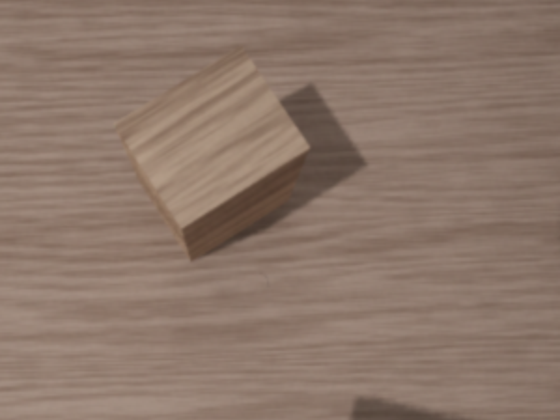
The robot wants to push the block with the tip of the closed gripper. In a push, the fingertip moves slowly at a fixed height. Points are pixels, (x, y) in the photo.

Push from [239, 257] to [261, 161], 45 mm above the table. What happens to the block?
It slides, and turns counterclockwise by about 25° (seen from above).
